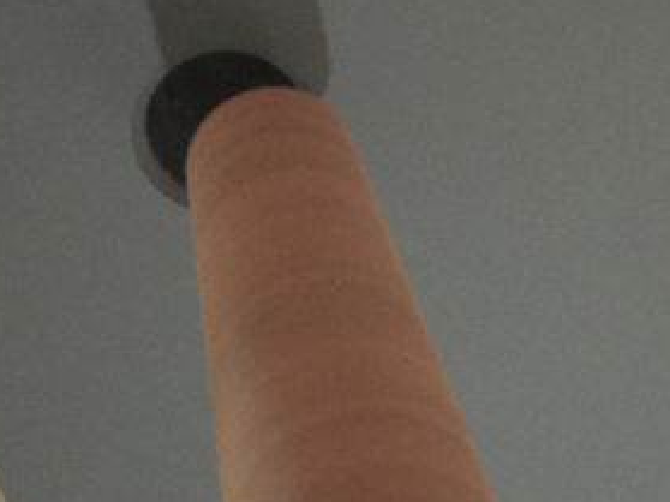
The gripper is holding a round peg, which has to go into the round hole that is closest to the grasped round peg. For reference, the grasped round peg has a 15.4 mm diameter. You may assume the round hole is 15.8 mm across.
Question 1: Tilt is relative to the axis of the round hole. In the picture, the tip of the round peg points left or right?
left
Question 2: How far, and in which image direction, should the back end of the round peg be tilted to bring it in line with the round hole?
5° to the left
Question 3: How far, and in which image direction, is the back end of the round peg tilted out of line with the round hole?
5° to the right
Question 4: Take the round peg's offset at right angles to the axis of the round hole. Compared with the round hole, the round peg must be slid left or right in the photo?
Left
